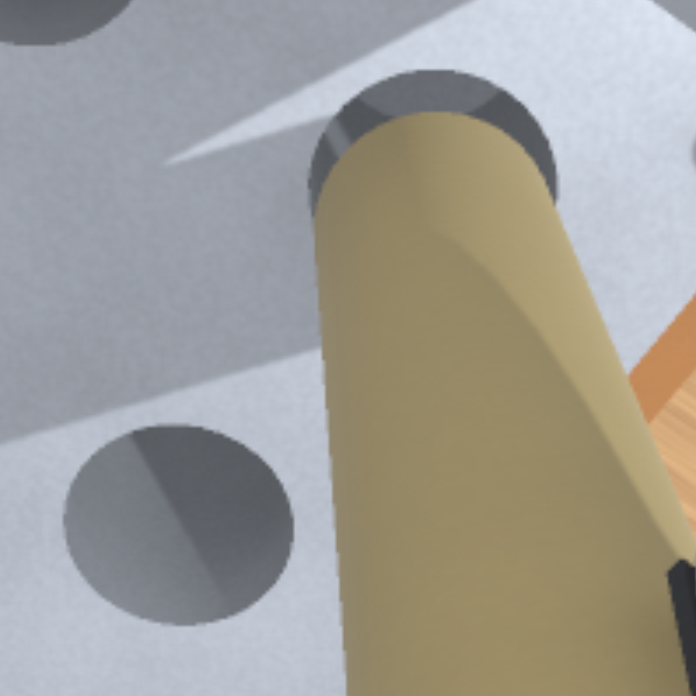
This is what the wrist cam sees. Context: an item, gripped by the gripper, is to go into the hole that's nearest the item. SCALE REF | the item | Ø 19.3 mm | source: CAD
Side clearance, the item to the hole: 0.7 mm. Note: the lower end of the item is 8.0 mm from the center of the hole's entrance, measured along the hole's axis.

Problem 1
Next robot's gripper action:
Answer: Swing the item's rear end 3° left and 6° to the far side, pivoting on its leading end. Then guide it straight in.
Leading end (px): (434, 231)
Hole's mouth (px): (433, 190)
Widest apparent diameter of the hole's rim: 249 px
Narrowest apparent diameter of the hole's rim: 234 px
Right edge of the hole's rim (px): (557, 184)
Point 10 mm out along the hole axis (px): (435, 235)
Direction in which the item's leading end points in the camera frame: [-0.05, -0.41, 0.91]
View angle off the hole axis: 21°
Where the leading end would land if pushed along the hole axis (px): (432, 194)
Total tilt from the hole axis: 6°
